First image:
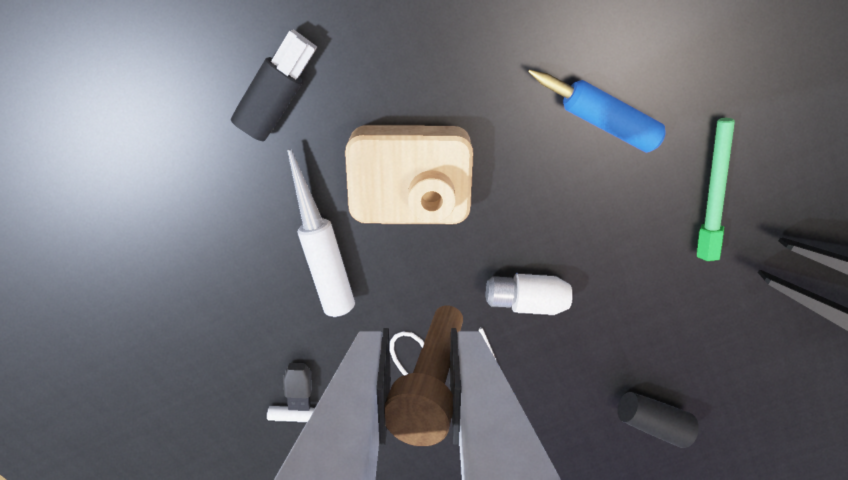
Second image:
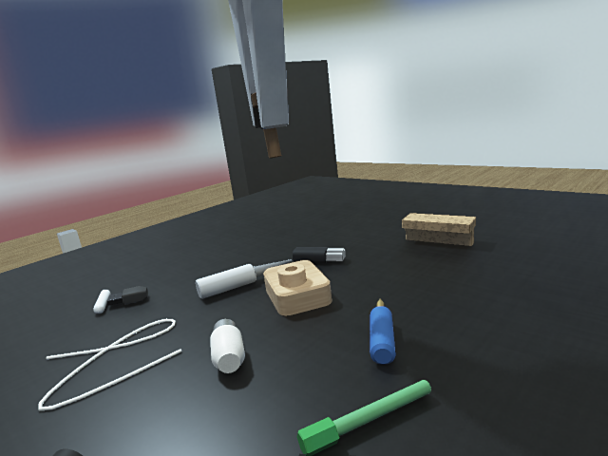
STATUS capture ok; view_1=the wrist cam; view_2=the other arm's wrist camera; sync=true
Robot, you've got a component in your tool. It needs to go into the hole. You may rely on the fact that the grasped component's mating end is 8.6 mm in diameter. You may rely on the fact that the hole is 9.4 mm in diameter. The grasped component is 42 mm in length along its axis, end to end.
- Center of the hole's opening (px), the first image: (431, 201)
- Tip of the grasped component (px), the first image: (448, 317)
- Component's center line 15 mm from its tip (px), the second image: (270, 134)
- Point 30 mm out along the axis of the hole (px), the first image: (432, 233)

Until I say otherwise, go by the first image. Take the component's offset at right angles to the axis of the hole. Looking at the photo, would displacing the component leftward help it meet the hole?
Yes
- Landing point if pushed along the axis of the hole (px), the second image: (290, 271)
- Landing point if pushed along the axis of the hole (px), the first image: (441, 204)
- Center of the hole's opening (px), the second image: (291, 268)
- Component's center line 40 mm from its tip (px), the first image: (416, 416)
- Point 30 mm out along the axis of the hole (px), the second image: (285, 229)

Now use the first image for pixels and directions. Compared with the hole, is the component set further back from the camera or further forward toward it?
Further back

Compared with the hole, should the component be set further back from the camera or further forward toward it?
Further forward

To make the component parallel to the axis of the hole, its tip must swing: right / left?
Left

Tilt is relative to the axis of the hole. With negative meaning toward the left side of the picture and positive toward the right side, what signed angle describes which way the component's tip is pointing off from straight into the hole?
+12.8°
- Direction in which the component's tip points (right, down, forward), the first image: [0.22, -0.46, 0.86]
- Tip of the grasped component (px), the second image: (275, 156)

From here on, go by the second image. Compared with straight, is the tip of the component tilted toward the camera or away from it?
The tip is tilted 12.4° toward the camera.

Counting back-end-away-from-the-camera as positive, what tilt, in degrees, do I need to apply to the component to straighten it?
-12.4 degrees
